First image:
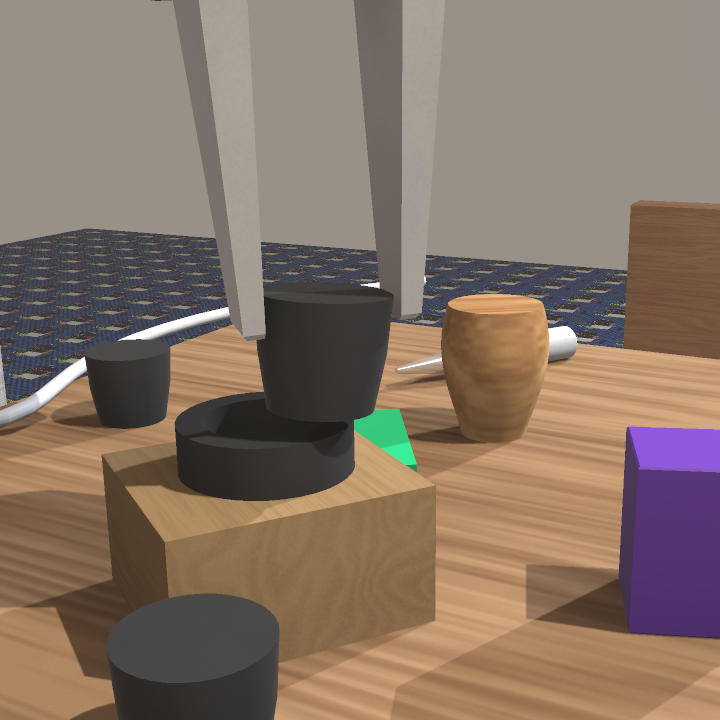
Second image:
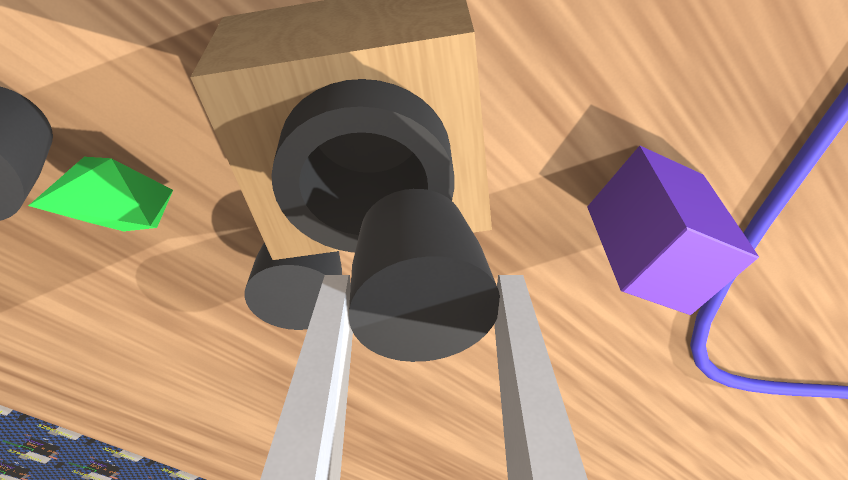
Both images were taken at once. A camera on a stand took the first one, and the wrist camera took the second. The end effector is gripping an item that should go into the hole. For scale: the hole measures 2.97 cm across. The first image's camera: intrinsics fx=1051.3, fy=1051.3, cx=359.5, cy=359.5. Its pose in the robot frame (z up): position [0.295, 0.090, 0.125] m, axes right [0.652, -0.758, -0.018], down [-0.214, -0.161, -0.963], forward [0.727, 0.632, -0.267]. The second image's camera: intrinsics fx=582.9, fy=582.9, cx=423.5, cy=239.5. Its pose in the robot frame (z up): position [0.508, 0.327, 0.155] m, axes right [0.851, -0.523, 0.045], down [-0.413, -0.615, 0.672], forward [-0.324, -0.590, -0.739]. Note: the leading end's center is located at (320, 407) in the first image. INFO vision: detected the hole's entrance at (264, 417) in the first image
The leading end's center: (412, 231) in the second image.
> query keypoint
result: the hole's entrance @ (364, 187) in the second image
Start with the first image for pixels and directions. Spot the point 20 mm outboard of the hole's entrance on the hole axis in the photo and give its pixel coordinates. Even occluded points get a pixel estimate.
(261, 335)
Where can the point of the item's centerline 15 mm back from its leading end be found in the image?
(322, 343)
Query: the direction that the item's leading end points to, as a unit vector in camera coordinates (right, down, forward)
[-0.04, 0.98, 0.21]
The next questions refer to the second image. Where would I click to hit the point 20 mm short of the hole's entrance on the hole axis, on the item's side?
(361, 246)
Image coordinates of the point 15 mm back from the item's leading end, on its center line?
(419, 274)
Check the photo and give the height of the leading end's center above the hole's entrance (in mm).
4.4
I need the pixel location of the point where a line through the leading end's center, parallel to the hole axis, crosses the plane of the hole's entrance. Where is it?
(412, 219)
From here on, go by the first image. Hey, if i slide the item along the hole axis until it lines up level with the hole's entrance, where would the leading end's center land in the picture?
(321, 425)
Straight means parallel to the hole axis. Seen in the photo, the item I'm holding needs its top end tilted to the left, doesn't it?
Yes
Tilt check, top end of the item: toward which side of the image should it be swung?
Left
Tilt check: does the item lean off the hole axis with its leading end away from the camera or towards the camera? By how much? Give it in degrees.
2.9 degrees towards
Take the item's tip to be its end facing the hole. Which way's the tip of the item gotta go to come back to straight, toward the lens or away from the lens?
Away
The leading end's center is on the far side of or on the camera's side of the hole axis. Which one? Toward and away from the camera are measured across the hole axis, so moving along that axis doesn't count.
Camera's side
